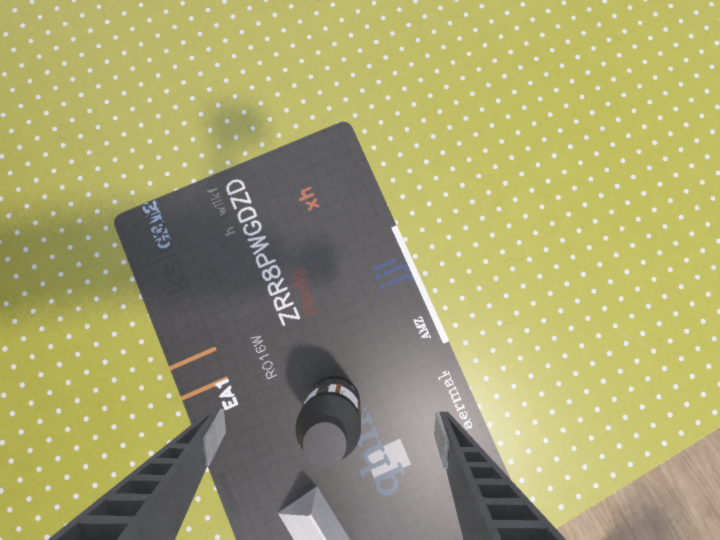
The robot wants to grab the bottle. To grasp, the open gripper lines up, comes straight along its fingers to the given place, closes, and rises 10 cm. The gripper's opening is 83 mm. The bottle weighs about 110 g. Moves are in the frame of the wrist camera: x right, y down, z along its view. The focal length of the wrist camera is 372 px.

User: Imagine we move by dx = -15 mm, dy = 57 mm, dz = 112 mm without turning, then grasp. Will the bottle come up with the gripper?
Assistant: Yes.
